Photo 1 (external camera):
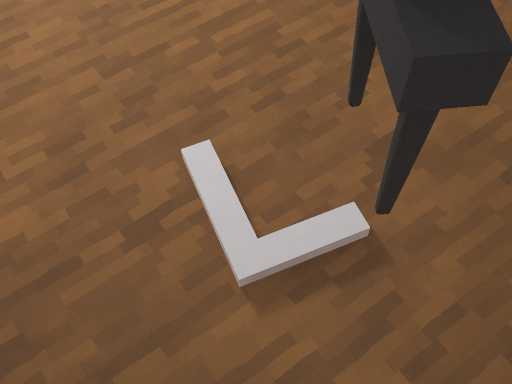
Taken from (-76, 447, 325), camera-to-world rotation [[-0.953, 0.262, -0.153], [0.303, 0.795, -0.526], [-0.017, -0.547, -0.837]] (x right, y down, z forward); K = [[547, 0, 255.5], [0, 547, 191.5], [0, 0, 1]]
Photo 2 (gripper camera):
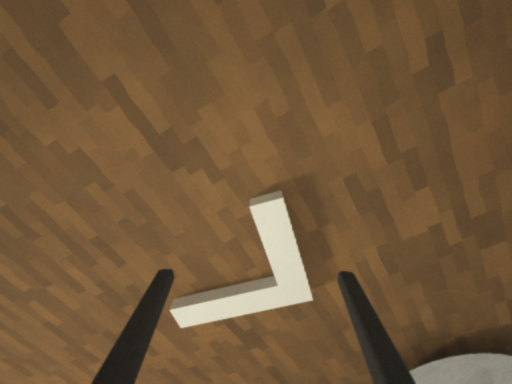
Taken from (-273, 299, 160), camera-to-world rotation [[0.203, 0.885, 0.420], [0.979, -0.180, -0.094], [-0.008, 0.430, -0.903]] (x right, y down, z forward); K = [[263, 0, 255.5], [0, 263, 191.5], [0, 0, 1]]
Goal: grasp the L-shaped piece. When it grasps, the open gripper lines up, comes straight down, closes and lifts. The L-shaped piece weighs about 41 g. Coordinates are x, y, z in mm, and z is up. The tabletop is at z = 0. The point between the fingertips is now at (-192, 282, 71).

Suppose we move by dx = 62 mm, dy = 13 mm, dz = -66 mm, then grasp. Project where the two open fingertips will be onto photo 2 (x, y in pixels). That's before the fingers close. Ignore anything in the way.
(241, 271) and (336, 272)

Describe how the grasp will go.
It's held firmly, and lifts cleanly.
